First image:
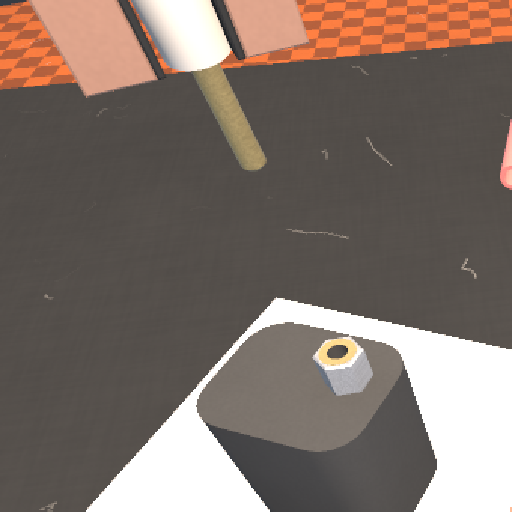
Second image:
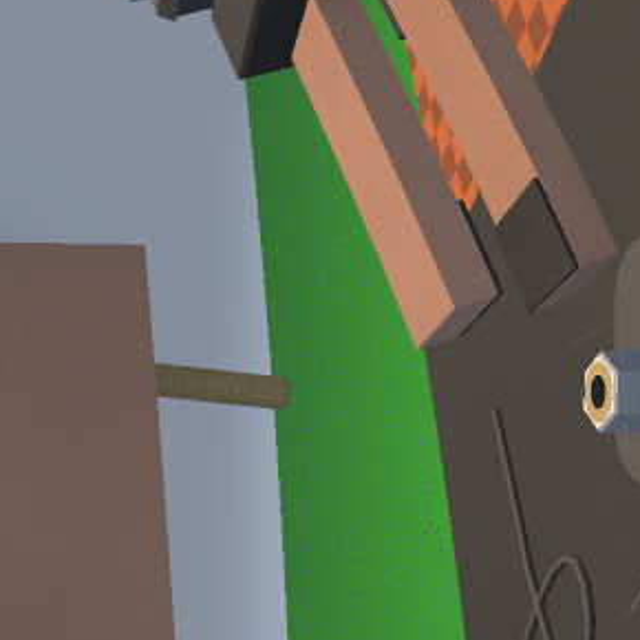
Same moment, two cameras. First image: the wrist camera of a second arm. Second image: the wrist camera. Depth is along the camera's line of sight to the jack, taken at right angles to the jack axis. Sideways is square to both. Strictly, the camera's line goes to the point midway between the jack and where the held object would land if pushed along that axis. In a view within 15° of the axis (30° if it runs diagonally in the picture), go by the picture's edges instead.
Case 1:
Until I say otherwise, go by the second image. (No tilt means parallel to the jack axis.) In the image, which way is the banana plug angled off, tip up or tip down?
Tip down
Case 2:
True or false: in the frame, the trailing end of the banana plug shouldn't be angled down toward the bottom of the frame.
False
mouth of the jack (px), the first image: (337, 352)
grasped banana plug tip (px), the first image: (255, 165)
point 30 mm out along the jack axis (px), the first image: (283, 228)
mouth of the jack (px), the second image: (598, 392)
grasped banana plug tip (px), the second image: (289, 394)
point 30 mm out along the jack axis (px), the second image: (381, 394)
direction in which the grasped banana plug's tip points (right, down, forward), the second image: [0.99, 0.12, -0.03]
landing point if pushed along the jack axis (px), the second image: (598, 391)
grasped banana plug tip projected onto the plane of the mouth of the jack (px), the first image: (337, 352)
